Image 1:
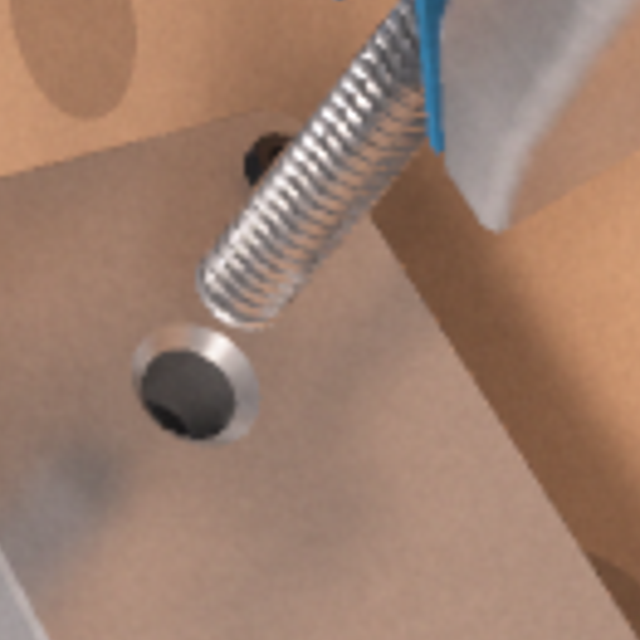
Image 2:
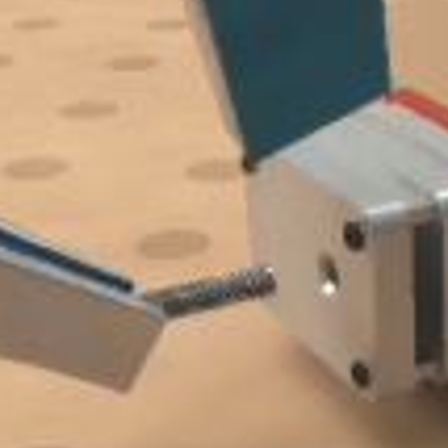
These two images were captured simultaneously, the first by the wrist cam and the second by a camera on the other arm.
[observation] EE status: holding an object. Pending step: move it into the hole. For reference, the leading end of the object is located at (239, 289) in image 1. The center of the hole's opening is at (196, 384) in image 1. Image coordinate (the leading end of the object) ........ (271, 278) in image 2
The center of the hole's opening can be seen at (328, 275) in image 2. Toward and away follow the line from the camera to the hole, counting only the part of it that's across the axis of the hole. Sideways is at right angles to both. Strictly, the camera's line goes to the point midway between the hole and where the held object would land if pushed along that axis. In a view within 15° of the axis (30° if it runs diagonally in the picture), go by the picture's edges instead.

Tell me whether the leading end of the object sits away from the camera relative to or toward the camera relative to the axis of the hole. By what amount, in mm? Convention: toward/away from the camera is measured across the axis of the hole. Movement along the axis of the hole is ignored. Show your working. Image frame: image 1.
Image 1: tip at (239, 289), hole at (196, 384)
Image 2: tip at (271, 278), hole at (328, 275)
Let g be the gap along the axis, d the offset away from image 1's camera, and s the offset to the right in image 1
s ≈ -1.6 mm
In image 1 it looks 5.8 mm out along the axis: 0.63 g + 0.78 d + 0.01 s = 5.8
In image 2 it looks 10.0 mm out along the axis: 0.92 g + 0.01 d + 0.38 s = 10.0
Solving: g = 11.6 mm, d = -1.9 mm
Answer: toward, 1.9 mm

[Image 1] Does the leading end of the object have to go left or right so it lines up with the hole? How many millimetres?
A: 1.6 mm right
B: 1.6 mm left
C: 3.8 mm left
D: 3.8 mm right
A
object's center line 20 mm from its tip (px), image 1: (397, 91)
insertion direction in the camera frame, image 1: [-0.50, 0.61, 0.62]
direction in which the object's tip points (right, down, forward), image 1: [-0.50, 0.61, 0.62]
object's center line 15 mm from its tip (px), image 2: (191, 298)
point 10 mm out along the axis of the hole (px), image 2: (278, 287)
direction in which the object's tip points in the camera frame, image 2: [0.85, -0.24, 0.47]
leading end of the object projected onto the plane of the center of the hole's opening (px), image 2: (329, 264)
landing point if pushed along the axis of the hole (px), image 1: (161, 387)
